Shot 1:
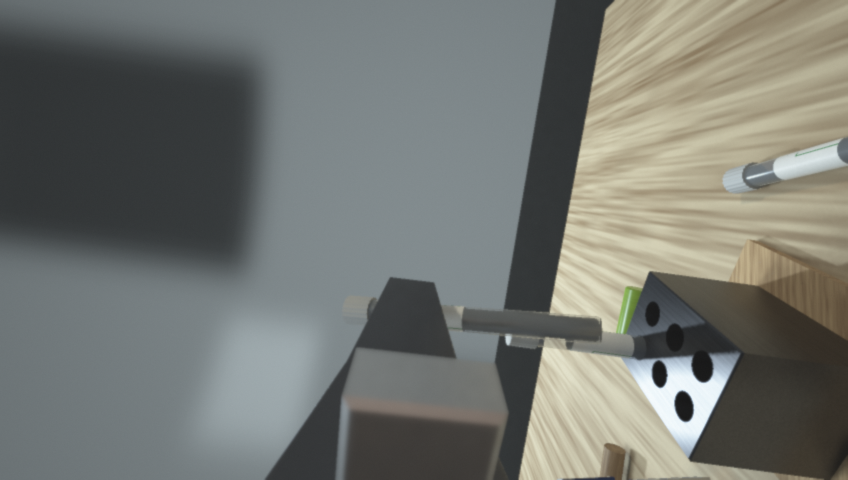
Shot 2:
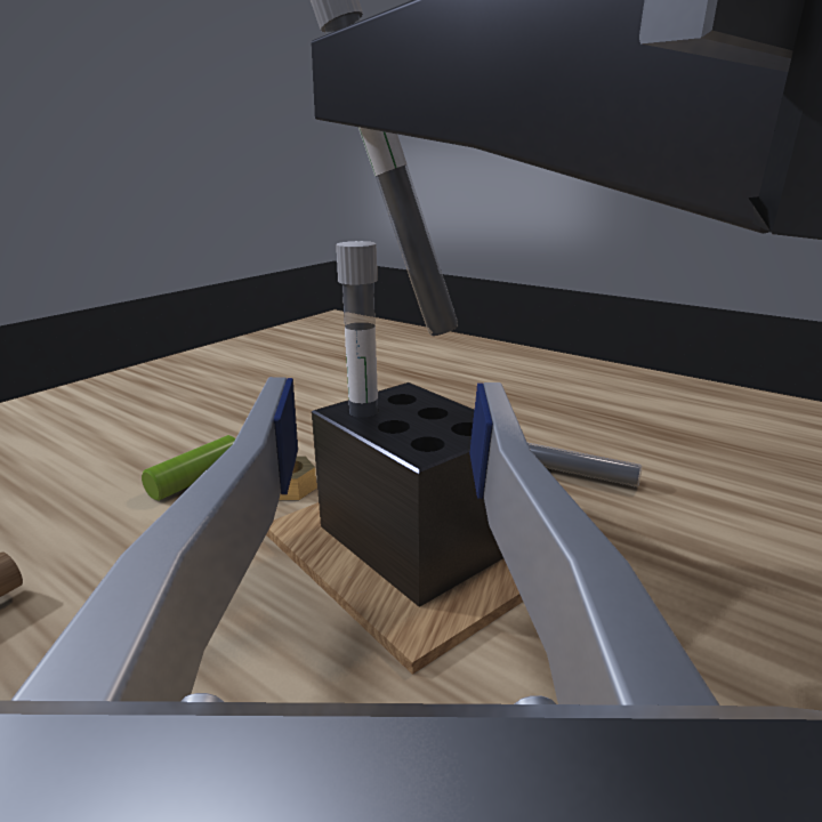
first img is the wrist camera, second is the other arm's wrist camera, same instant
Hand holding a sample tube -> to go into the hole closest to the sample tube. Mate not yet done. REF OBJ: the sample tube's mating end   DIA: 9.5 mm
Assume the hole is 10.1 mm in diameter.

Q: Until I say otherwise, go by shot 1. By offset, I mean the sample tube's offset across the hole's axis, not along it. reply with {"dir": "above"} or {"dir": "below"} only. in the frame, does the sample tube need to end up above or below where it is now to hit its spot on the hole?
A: {"dir": "above"}

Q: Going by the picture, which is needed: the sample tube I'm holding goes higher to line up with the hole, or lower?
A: higher

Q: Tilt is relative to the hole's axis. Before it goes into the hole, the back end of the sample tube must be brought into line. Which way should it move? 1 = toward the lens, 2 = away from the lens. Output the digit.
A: 1

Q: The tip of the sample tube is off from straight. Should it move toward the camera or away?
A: away

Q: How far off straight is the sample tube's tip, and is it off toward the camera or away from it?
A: 18°, toward the camera

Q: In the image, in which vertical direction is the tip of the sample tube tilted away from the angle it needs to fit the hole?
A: Up

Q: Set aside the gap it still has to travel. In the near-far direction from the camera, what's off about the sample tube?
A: It's too near the camera.

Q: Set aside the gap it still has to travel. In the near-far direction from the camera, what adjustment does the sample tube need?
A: Move it farther from the camera.
